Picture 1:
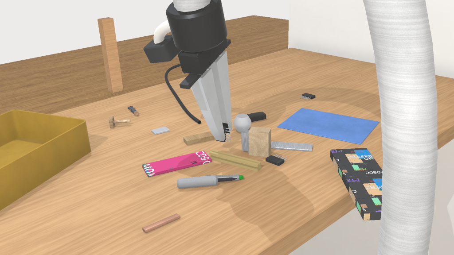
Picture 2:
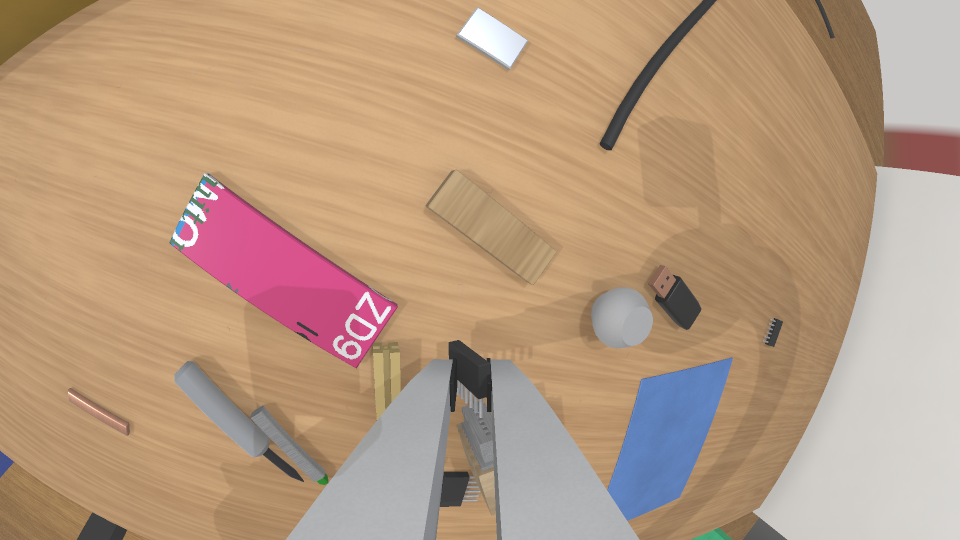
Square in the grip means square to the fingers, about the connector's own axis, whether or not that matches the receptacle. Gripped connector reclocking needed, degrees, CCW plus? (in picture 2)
-30°

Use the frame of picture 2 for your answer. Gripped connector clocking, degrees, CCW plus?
+30°

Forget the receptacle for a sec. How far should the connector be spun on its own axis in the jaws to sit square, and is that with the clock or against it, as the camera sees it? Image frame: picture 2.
30 degrees with the clock

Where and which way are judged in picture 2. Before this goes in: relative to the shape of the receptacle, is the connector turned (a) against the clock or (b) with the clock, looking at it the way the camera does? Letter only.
a

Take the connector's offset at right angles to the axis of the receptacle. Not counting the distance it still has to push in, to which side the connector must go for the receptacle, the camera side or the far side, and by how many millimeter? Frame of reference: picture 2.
To the far side, 8 mm.

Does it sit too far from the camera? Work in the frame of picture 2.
No.

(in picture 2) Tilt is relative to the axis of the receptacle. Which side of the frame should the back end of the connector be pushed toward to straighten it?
Left

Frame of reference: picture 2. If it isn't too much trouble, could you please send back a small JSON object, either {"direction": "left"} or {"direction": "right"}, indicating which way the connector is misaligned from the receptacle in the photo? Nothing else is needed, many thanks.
{"direction": "left"}

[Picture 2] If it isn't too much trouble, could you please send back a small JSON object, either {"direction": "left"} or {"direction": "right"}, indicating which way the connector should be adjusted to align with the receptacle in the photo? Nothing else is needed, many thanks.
{"direction": "right"}
